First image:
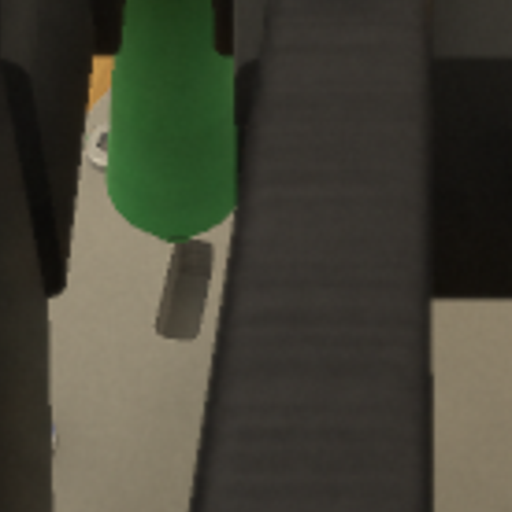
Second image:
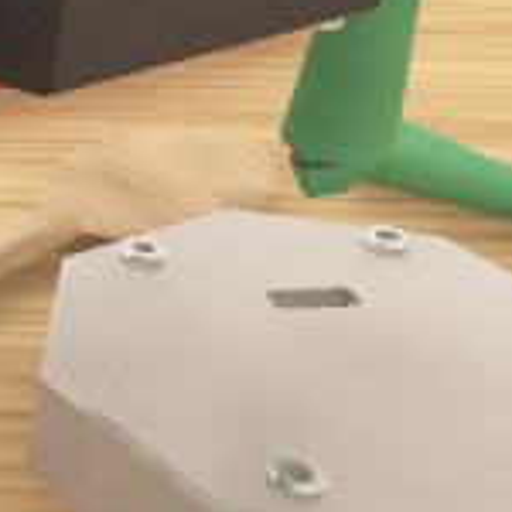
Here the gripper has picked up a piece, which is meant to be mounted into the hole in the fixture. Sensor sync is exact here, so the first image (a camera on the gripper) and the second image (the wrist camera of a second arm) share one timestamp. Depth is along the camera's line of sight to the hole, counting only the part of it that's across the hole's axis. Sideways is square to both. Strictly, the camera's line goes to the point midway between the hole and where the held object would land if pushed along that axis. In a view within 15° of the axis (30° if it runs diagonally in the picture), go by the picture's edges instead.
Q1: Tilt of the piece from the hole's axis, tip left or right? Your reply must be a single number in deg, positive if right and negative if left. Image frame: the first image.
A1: -1
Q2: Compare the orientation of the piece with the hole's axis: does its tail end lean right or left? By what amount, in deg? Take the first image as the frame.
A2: 1 deg right
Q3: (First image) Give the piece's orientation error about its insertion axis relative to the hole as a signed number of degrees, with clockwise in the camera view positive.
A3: -10°
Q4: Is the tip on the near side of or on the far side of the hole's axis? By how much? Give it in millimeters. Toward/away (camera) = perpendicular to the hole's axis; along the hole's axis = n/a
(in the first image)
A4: 1.6 mm to the near side
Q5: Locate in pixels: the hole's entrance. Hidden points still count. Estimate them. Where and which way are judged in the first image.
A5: (186, 287)
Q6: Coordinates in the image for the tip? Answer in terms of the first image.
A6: (177, 217)
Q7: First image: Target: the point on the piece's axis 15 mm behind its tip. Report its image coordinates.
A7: (174, 108)
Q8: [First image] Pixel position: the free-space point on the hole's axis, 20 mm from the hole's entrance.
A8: (180, 161)
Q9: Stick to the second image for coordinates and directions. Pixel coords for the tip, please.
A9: (324, 192)
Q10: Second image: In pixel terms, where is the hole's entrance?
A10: (313, 298)
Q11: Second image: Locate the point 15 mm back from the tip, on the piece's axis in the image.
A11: (355, 69)
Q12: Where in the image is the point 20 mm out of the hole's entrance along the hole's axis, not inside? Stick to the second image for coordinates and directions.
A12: (349, 143)
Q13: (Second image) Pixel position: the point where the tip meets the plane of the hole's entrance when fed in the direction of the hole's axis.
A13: (299, 298)
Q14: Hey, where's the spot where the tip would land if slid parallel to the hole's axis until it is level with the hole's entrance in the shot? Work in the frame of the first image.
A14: (181, 303)
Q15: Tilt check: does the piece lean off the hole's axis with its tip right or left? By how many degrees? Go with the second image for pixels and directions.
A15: 1 deg left
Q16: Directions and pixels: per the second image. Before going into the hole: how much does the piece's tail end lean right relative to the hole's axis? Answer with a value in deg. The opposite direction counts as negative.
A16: 1
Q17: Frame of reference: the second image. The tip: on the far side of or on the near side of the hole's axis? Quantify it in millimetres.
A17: 0.7 mm to the near side
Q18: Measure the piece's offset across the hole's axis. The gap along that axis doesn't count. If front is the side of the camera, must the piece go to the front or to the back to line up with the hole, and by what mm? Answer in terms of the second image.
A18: To the back, 0.7 mm.
